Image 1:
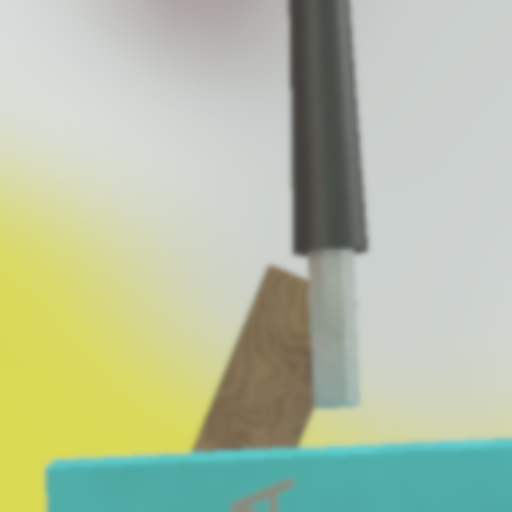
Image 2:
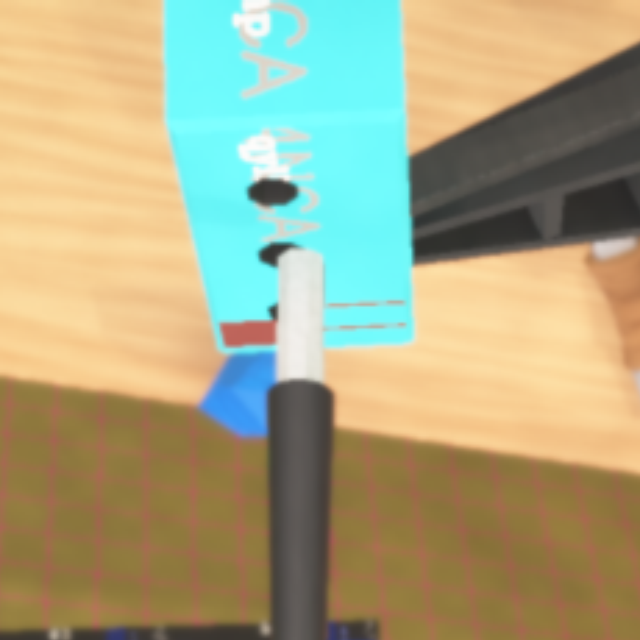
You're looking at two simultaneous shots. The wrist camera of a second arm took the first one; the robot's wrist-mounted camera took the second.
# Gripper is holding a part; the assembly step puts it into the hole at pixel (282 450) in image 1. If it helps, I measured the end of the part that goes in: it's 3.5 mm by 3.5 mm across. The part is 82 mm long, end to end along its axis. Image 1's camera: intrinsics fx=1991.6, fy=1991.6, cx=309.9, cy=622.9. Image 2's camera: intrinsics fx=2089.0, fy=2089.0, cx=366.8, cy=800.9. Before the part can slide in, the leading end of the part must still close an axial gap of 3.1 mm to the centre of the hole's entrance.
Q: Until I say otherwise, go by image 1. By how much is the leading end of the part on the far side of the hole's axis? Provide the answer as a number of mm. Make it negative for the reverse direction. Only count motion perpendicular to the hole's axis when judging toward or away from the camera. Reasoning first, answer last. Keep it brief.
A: Image 1: tip at (337, 406), hole at (282, 450)
Image 2: tip at (301, 259), hole at (282, 255)
Let g be the gap along the axis, d the offset away from image 1's camera, and s the offset to the right in image 1
s ≈ 4.4 mm
In image 1 it looks 3.1 mm out along the axis: 1.0 g - 0.01 d = 3.1
In image 2 it looks 1.5 mm across the axis (right is positive): -0.99 d - 0.12 s = 1.5
Solving: g = 3.1 mm, d = -2.0 mm
Answer: -2.0

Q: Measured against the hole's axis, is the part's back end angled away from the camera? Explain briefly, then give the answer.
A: Tip at (337, 406)
20 mm back along its center line: (325, 141)
If it were straight, that would be at (325, 139)
The difference has a component of 1.3 px away from the camera
At about 2.2 px/mm, that's 1.3 / 2.2 = 0.6 mm
Its back end leans asin(0.6 / 20) = 2° that way, so its tip points toward the camera
Answer: yes

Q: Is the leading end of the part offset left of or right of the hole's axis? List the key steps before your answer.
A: Tip at (337, 406), hole at (282, 450)
Gap along the axis ≈ 3.1 mm
Pushed straight in, it lands at (339, 447)
Its miss has a component of 56.8 px right
Scale that way ≈ 13.04 px/mm
Offset = 56.8 / 13.04 = 4.4 mm
Answer: right
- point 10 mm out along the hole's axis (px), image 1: (276, 319)
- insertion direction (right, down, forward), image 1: [0.05, 1.00, 0.08]
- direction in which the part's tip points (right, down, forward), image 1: [0.05, 1.00, 0.05]
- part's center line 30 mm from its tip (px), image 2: (299, 622)
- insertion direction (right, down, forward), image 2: [-0.03, -0.96, 0.27]
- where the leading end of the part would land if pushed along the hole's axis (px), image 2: (300, 224)
